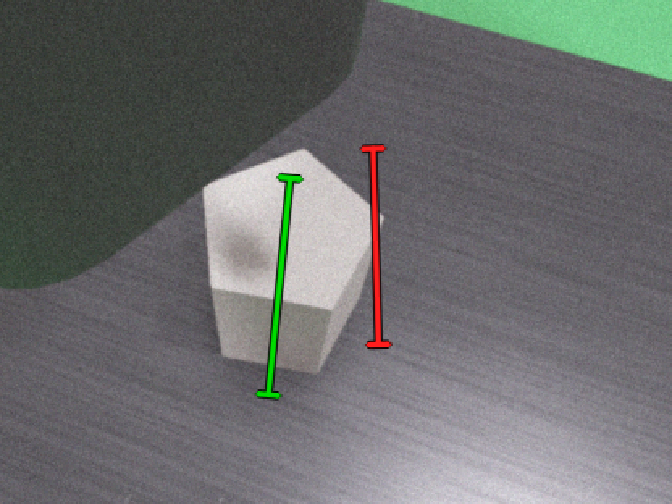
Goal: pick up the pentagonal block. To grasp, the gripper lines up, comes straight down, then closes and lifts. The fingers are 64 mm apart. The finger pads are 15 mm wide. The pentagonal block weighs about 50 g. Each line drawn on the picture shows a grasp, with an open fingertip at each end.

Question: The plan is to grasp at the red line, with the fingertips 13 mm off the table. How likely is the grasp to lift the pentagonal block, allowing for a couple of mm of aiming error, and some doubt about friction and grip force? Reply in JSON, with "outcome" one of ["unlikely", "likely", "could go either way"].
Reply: {"outcome": "unlikely"}
